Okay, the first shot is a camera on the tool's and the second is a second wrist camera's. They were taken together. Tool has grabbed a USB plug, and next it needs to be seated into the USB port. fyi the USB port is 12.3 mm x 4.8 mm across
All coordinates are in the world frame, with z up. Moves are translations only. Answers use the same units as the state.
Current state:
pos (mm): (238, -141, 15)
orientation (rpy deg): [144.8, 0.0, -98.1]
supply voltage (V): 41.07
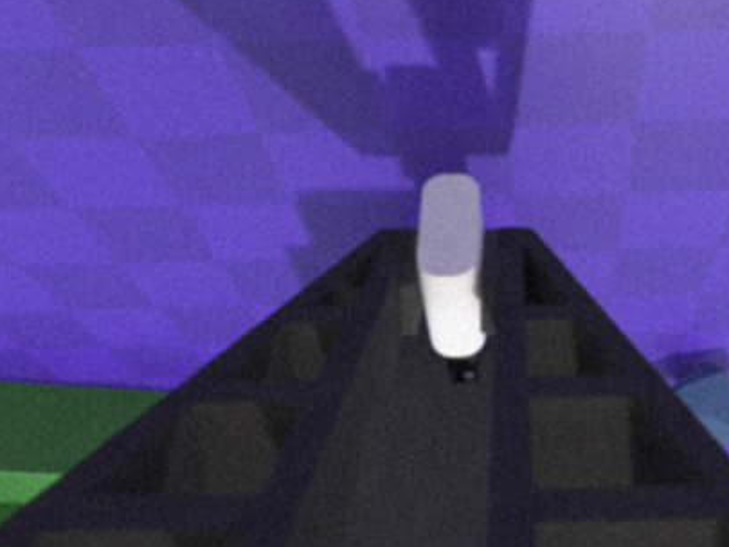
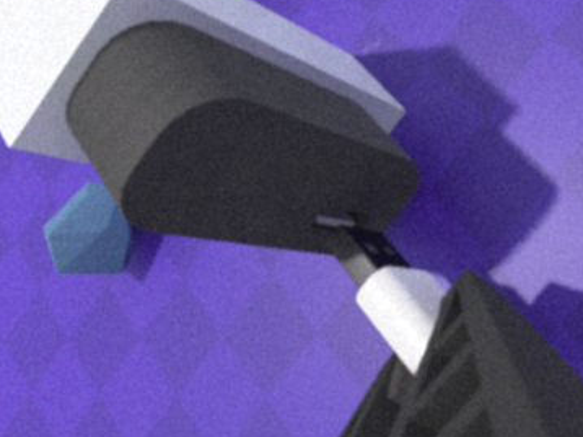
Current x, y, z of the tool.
(238, -141, 15)
